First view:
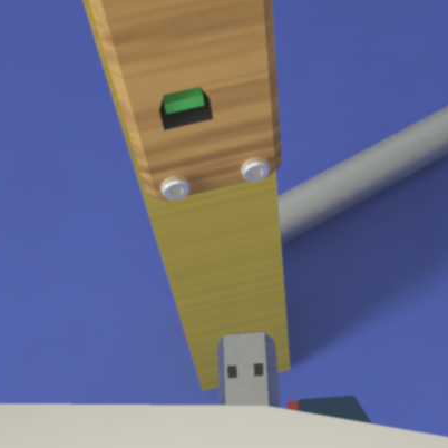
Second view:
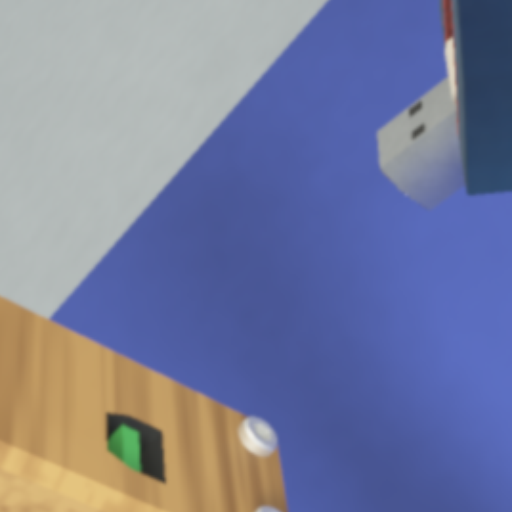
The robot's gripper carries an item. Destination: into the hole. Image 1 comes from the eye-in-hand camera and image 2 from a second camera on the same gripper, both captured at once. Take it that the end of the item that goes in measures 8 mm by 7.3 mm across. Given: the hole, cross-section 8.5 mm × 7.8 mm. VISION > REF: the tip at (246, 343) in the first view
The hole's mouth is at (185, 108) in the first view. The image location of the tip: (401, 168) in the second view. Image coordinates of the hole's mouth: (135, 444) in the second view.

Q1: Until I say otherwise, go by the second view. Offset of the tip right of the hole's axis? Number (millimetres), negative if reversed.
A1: 0.1
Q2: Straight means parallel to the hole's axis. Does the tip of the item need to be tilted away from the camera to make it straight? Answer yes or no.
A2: no
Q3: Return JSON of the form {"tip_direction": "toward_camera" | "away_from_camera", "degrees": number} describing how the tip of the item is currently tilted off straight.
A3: {"tip_direction": "away_from_camera", "degrees": 8}
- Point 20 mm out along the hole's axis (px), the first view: (210, 204)
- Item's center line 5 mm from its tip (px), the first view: (247, 376)
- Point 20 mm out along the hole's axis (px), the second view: (250, 324)
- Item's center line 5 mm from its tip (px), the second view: (436, 142)
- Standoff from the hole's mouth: 44.8 mm
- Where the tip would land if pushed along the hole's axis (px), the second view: (135, 445)
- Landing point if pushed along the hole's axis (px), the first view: (184, 108)
